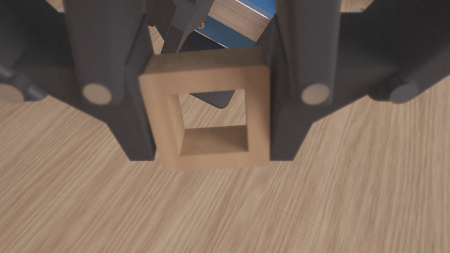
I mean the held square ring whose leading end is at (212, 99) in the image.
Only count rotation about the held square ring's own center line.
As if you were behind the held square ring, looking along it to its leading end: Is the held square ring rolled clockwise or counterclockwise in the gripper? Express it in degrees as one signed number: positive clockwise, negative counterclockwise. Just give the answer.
-5
